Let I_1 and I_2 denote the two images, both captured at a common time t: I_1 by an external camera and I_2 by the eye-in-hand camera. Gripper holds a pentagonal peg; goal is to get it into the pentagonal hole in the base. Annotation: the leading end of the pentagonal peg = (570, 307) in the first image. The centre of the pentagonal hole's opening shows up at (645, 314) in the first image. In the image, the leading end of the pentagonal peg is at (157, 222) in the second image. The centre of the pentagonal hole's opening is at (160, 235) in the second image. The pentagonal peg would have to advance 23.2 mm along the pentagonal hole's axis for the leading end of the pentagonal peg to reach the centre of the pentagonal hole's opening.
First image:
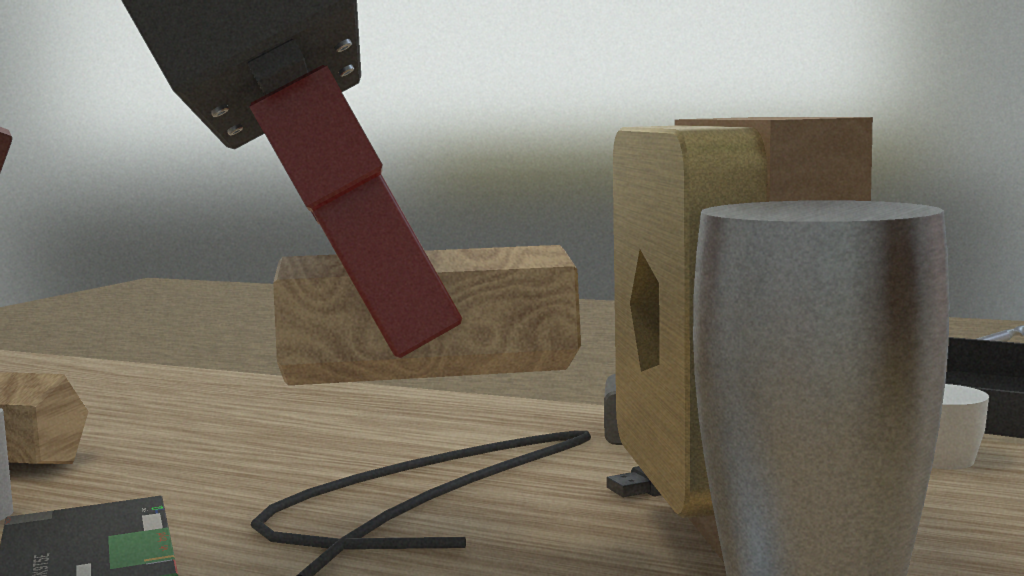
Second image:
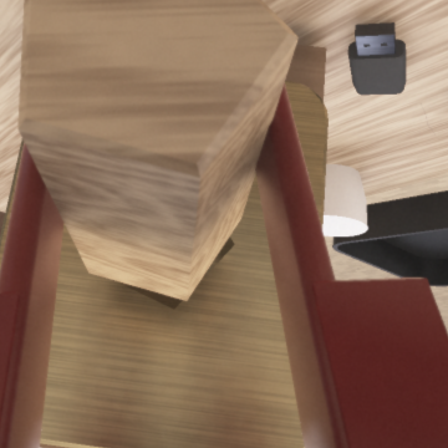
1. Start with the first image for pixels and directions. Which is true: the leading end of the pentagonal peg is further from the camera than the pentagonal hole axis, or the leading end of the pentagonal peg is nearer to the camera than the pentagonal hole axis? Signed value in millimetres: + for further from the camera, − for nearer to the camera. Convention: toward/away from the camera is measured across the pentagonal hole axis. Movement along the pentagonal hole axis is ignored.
-1

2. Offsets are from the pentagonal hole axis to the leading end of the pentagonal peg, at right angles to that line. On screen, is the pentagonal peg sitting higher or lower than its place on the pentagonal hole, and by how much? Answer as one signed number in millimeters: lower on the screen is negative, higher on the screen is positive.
+3 mm

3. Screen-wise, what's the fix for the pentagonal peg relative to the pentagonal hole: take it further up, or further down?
Take it further down on the screen.

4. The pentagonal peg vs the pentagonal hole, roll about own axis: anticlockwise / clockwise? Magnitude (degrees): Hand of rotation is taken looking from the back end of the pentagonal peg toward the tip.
9 degrees anticlockwise

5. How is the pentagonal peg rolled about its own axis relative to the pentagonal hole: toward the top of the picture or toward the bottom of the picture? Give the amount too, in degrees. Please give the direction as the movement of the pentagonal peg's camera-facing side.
9 degrees up
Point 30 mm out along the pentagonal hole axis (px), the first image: (548, 319)
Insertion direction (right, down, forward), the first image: [0.99, -0.05, 0.12]
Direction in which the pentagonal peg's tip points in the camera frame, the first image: [0.99, -0.05, 0.12]
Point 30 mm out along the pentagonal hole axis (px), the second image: (158, 201)
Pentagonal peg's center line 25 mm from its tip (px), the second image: (155, 189)
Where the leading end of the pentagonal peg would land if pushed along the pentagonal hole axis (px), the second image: (158, 246)
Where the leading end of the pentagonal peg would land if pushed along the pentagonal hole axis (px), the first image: (645, 303)

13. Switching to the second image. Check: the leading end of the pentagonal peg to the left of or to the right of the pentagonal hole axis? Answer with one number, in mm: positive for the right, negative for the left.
0

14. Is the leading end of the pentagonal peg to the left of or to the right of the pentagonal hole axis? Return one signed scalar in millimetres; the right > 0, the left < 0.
0
